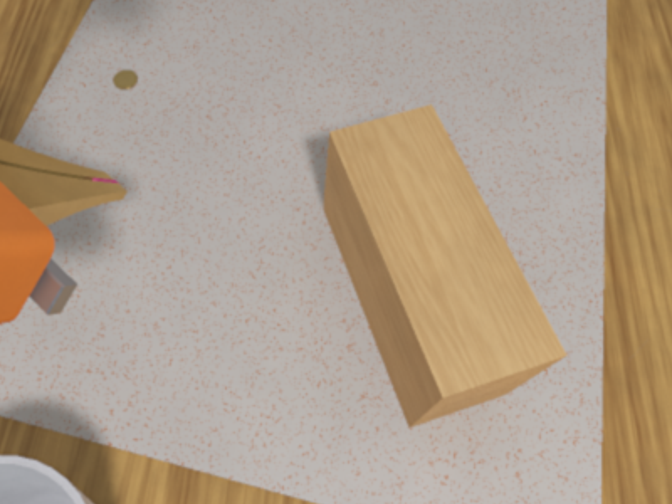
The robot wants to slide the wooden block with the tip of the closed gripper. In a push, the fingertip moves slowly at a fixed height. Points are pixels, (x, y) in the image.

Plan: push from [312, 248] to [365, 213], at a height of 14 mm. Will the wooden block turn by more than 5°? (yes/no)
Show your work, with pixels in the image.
In the image, it goes mostly right.
The center of mass is at [420, 267]. Projected to the push's height, it's at [411, 286].
The push's line passes above the center of mass.
Pushing right, above the center of mass, turns it clockwise.
Answer: yes
